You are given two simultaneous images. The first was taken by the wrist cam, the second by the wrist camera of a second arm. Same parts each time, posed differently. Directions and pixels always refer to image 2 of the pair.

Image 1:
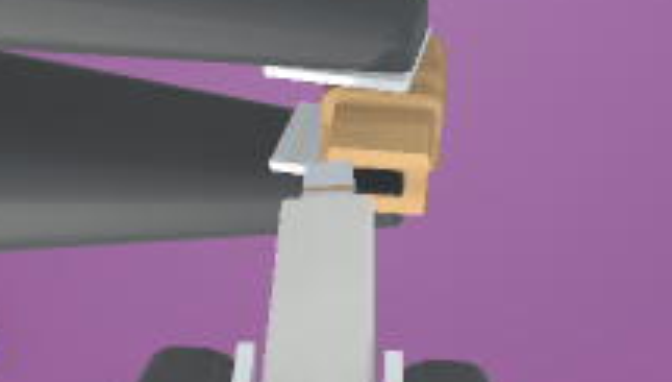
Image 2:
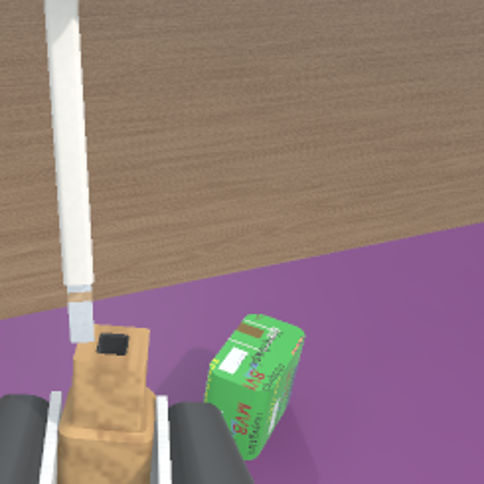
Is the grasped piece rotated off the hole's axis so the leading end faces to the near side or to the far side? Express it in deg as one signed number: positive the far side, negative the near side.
-3

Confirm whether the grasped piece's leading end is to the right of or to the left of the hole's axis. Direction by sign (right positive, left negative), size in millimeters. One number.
-3.8

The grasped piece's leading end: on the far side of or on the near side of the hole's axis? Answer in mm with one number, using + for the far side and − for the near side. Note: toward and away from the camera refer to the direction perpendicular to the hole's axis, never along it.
-5.0

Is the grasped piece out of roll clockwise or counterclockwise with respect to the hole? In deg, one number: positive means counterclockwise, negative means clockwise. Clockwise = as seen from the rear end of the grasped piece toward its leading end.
7

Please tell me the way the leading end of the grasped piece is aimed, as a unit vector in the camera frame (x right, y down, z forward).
[0.05, 0.95, 0.30]

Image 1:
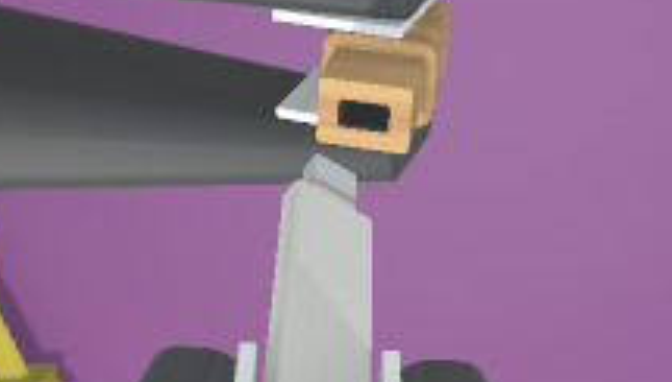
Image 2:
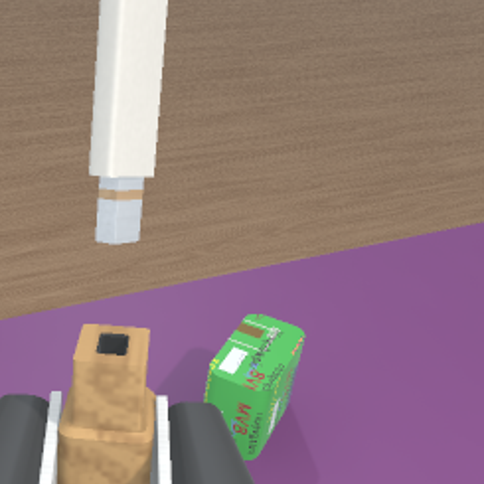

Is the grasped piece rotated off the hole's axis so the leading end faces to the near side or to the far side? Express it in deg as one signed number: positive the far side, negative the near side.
-10

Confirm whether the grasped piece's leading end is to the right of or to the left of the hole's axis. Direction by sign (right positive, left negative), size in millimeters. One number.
-0.2

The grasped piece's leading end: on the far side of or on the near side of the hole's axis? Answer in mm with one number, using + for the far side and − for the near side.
-1.3

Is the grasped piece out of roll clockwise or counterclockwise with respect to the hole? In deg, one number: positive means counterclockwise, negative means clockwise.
-30

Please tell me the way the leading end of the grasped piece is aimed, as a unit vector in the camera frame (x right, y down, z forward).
[-0.07, 0.98, 0.18]

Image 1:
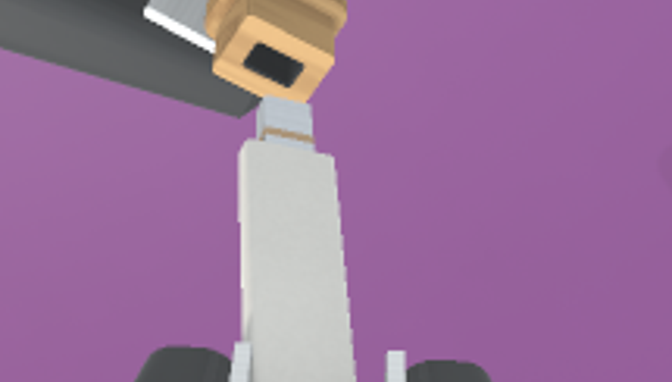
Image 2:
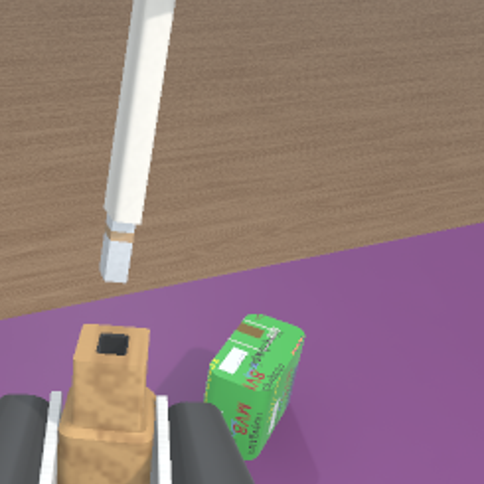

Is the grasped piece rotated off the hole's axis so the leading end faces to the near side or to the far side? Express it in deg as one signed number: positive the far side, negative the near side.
-6

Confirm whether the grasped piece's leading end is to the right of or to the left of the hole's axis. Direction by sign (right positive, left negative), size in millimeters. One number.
-0.5

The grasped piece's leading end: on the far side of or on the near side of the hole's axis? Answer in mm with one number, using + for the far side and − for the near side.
1.1

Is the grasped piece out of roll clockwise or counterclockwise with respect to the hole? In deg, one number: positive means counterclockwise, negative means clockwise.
12

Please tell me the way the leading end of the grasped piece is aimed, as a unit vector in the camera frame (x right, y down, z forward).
[-0.14, 0.96, 0.24]

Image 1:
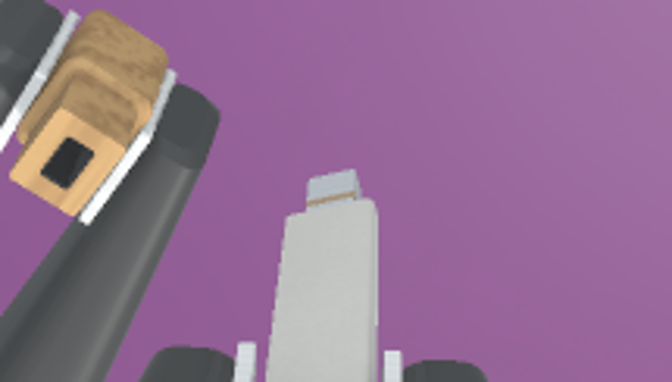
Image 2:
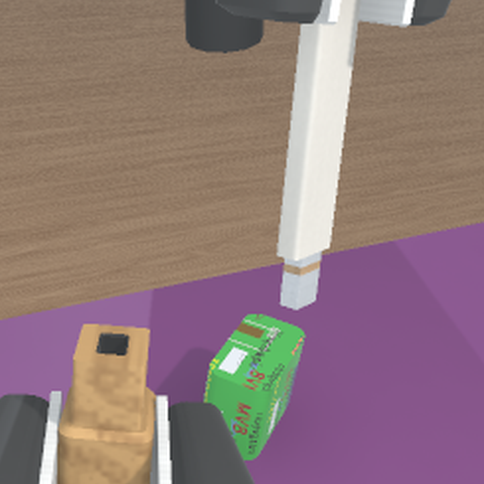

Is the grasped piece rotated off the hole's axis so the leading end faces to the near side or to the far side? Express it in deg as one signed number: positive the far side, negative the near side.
-1

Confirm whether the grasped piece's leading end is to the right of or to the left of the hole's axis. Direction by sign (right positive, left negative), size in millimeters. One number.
23.5

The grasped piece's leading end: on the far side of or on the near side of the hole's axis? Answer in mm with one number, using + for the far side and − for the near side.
18.2

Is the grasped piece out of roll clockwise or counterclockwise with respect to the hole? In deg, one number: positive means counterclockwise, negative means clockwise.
-37

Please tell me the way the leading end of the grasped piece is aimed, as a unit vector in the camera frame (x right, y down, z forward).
[-0.03, 0.94, 0.33]

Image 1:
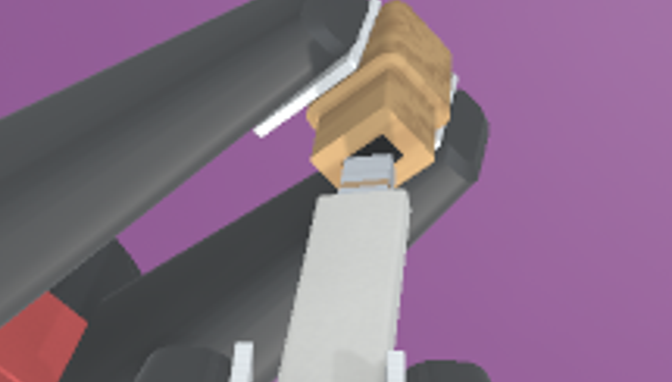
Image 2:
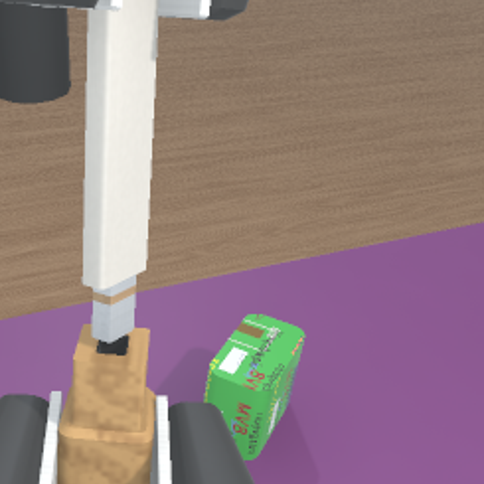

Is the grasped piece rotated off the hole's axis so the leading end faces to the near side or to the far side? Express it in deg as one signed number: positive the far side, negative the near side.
1

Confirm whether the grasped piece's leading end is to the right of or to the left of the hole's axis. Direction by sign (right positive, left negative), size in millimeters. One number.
-0.1

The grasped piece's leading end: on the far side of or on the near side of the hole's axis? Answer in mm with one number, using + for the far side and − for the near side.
0.0

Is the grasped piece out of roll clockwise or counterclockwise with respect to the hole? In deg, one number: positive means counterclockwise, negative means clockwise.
-31

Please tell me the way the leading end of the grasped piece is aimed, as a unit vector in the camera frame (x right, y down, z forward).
[-0.03, 0.93, 0.36]

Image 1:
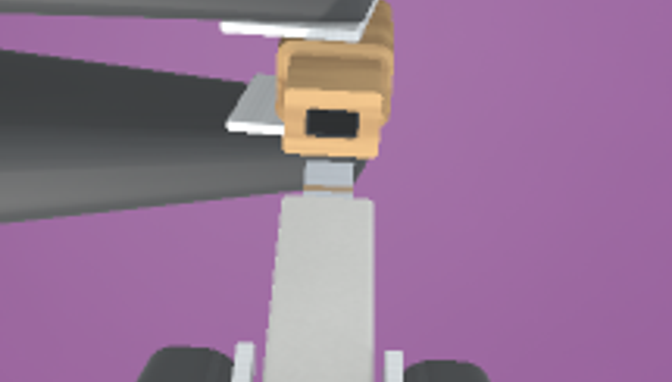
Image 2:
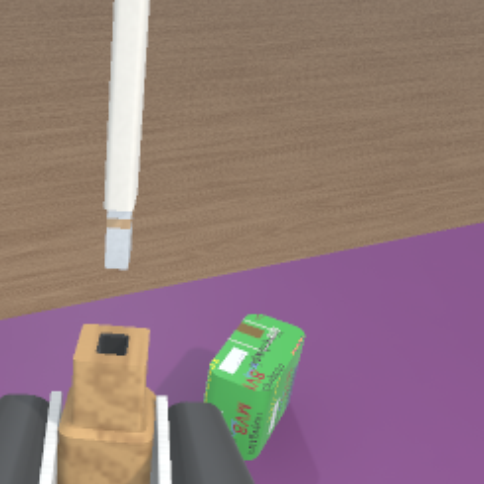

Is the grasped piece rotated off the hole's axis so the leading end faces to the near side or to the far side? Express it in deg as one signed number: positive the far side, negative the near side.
0

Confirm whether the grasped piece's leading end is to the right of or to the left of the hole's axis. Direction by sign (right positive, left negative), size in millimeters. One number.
0.0

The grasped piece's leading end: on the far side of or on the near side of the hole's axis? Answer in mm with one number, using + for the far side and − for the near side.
0.0

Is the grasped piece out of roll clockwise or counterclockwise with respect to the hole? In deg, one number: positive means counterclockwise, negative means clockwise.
0

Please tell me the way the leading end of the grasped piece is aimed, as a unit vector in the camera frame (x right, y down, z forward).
[-0.05, 0.94, 0.35]
